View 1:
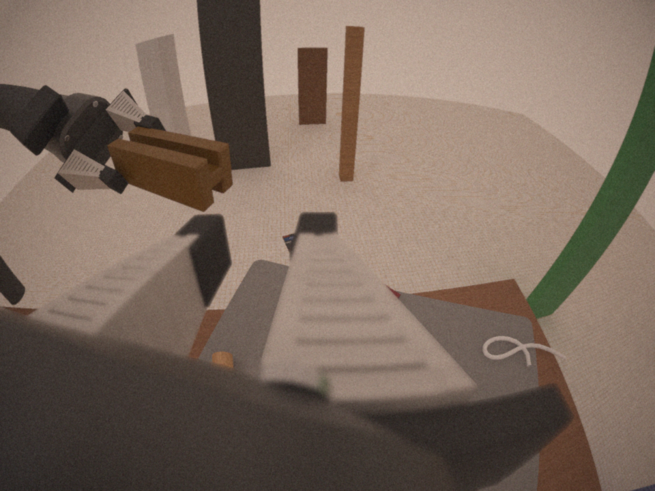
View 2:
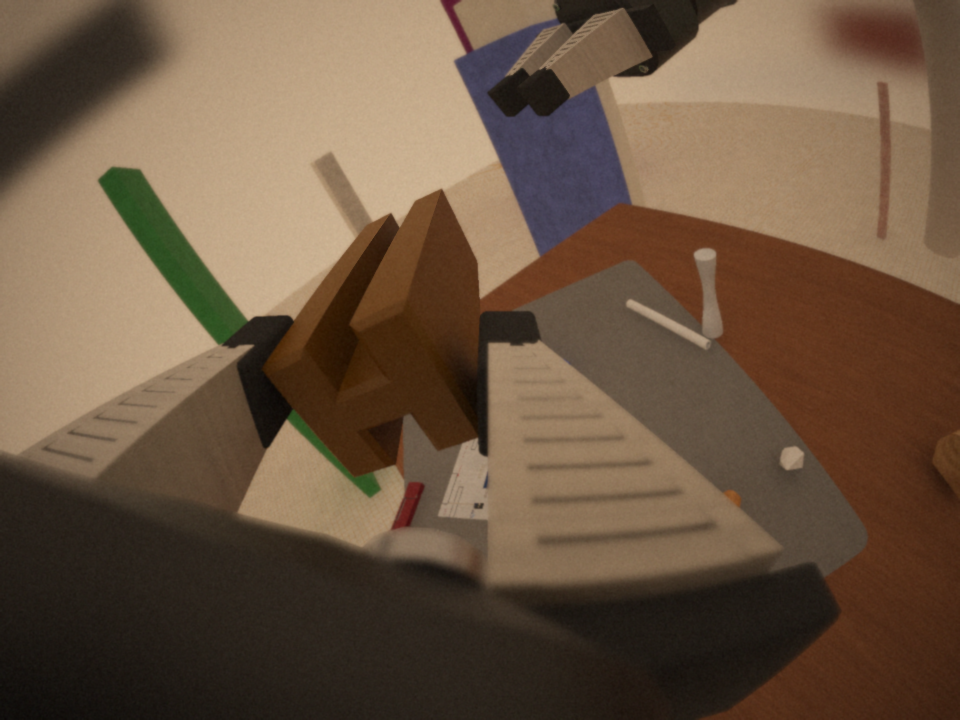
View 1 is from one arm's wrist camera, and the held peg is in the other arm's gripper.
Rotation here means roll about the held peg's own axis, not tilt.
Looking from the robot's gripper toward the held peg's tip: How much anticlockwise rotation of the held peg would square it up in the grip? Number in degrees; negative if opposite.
-23
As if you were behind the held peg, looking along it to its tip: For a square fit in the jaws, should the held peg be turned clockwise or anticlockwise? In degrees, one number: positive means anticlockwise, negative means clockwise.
-23
